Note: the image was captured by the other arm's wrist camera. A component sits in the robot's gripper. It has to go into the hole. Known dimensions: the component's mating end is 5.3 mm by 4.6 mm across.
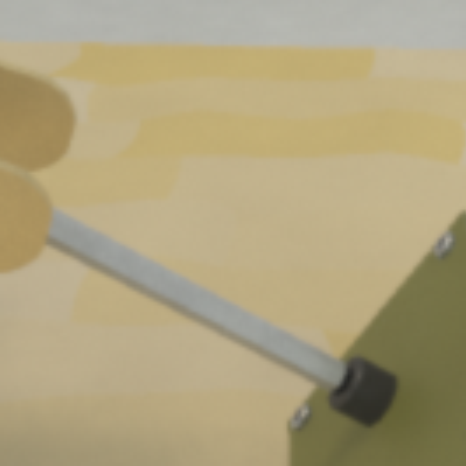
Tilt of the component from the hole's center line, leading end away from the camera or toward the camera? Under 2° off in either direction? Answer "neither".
neither
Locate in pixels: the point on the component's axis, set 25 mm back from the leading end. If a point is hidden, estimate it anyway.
[206, 308]
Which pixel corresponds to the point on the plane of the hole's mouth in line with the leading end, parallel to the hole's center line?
[344, 381]
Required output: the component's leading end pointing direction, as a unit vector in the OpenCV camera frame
[0.76, 0.48, 0.43]
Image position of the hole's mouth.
[343, 381]
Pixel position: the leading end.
[338, 378]
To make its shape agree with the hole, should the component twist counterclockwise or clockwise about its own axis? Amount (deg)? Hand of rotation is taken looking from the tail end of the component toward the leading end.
Hard to tell from this view: somewhere between 42° clockwise and 8° counterclockwise. I'd look again from closer, or from another side.
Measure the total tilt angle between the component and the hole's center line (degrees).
0
